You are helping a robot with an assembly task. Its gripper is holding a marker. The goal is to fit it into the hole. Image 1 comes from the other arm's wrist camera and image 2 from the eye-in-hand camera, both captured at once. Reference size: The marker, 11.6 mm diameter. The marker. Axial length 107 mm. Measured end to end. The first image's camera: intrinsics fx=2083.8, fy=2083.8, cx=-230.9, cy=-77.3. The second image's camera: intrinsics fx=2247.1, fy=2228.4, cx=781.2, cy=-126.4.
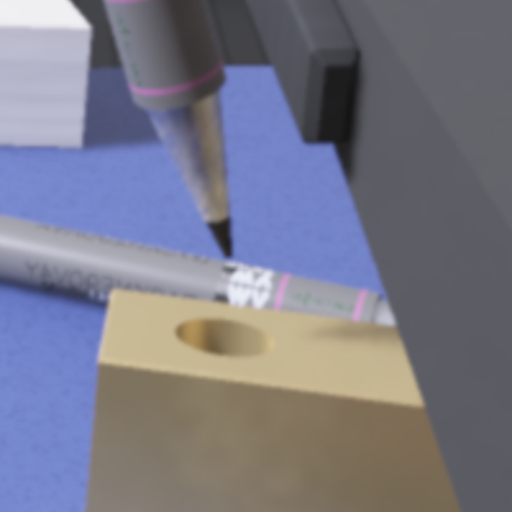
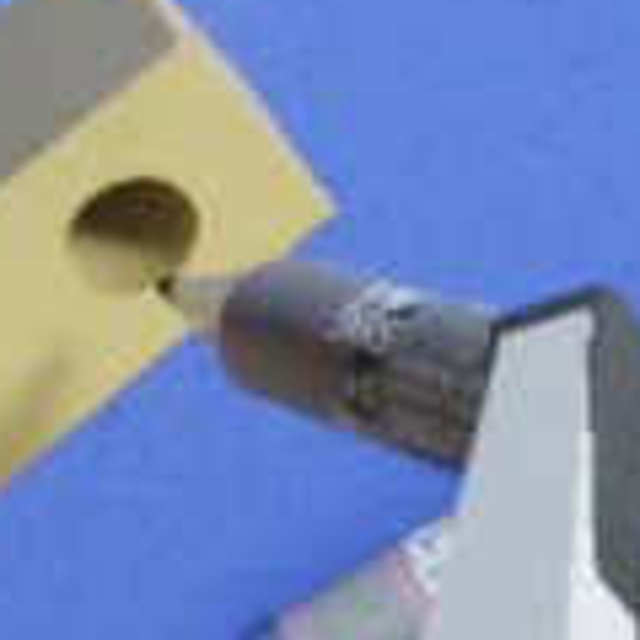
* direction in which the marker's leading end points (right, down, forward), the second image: [-0.63, 0.00, 0.78]
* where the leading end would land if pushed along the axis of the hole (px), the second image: (129, 226)
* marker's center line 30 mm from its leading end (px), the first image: (166, 41)
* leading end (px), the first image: (228, 256)
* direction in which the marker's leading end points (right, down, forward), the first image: [0.31, 0.91, 0.26]
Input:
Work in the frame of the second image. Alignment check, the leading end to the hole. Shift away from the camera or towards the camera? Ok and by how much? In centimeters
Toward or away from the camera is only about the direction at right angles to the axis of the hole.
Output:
away, 0.12 cm
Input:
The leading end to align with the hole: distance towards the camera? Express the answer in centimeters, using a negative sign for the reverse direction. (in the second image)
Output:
-0.12
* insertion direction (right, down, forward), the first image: [-0.05, 0.98, 0.20]
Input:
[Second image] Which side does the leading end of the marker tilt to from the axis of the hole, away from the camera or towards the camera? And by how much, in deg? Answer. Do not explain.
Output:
away, 14 deg
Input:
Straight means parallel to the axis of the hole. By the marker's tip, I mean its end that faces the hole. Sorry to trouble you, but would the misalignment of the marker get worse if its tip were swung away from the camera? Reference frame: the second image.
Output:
Yes
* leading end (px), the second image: (160, 285)
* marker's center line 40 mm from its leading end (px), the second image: (386, 361)
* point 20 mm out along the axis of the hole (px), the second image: (190, 346)
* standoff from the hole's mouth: 1.12 cm
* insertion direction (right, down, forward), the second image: [-0.48, -0.34, 0.81]
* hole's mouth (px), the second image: (132, 236)
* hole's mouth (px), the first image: (224, 337)
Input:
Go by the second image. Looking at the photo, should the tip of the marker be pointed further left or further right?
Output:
It should be pointed further right.
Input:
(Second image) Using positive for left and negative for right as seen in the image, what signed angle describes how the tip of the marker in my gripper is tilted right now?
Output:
17°
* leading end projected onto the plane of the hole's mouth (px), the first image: (220, 340)
